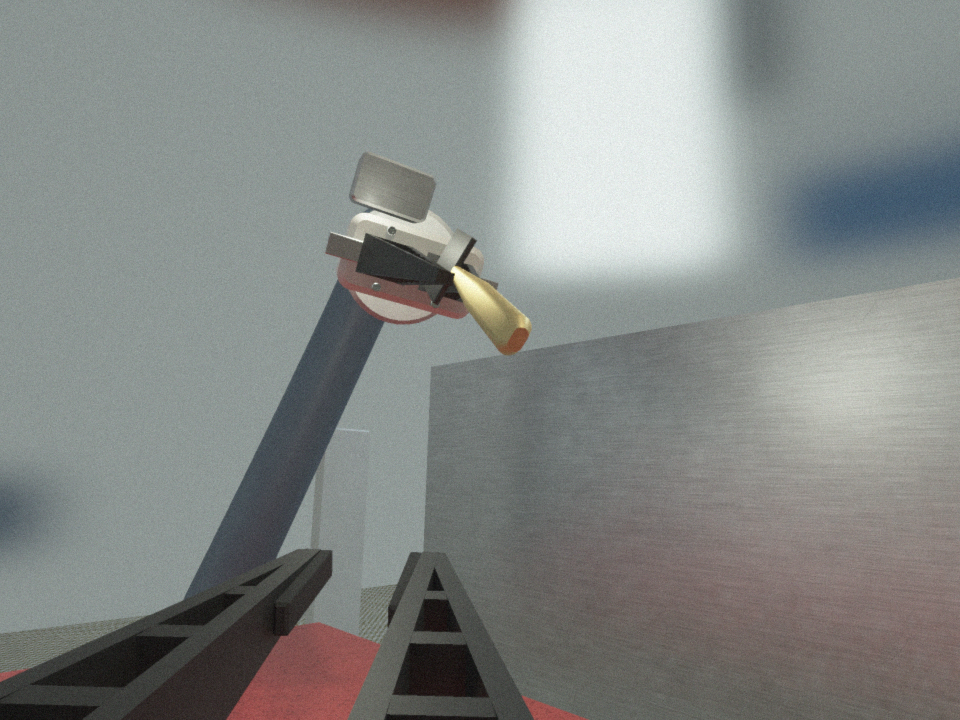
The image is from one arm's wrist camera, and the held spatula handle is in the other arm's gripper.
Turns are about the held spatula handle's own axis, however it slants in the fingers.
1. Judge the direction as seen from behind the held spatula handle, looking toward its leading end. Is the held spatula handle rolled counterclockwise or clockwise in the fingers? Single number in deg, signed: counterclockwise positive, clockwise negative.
+13.9

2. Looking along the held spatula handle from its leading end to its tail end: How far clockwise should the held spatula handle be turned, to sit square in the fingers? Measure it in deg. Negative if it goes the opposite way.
-13.9

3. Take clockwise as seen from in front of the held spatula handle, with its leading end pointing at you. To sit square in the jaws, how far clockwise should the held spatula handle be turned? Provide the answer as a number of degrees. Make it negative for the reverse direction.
-13.9
